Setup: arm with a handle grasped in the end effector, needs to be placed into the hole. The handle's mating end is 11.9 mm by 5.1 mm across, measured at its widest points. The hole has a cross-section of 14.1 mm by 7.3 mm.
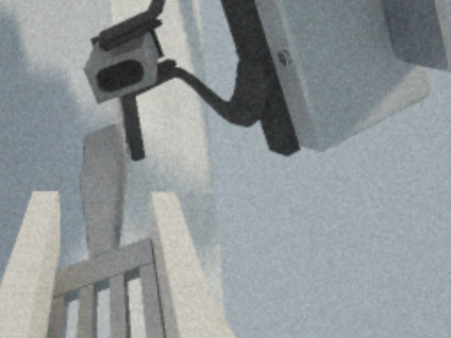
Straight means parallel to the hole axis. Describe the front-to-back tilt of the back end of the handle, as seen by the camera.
Leaning toward the camera
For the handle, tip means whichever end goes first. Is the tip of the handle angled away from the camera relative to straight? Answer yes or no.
yes
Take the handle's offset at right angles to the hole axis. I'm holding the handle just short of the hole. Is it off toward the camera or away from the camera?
It's off away from the camera.
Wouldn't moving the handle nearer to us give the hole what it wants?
Yes
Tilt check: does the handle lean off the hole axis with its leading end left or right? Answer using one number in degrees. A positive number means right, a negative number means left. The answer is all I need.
-4.1
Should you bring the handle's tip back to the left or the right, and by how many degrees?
The right, 4.1°
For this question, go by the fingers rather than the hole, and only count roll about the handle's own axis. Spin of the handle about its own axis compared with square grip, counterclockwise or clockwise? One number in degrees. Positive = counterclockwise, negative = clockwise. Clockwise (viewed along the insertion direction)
22.1
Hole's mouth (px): [119, 76]
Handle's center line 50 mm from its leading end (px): [104, 195]
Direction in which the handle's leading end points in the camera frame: [0.02, -0.36, 0.93]
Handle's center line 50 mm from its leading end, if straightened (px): [85, 204]
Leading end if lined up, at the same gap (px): [118, 80]
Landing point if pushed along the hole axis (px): [105, 127]
